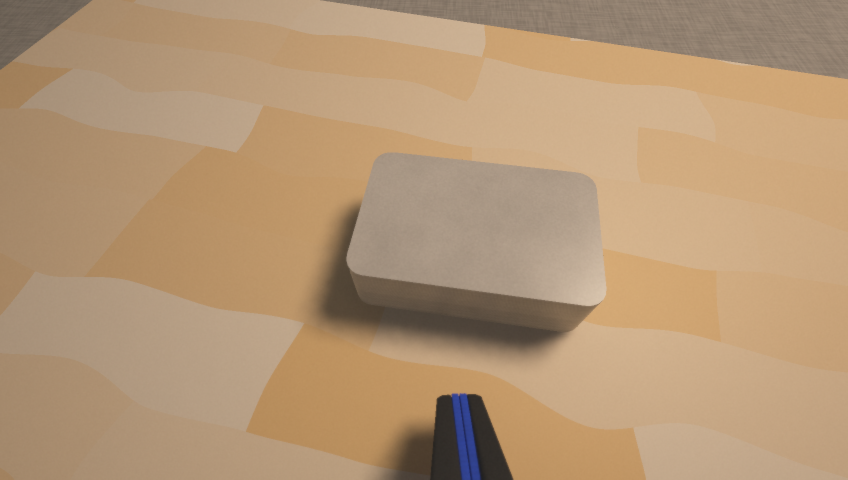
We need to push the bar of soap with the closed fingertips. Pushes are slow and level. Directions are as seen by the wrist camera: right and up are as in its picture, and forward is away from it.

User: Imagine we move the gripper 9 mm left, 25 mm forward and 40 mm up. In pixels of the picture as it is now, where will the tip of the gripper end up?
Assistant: (426, 255)

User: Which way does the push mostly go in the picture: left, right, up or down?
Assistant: up

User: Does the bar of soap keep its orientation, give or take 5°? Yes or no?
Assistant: No

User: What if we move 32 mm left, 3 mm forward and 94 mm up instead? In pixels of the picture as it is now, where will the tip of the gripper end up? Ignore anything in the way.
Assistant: (348, 72)

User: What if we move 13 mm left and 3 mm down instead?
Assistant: (412, 413)

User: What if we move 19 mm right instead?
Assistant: (526, 402)

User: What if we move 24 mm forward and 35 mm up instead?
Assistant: (452, 270)

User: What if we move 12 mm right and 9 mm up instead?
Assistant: (500, 369)

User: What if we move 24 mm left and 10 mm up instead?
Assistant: (373, 367)
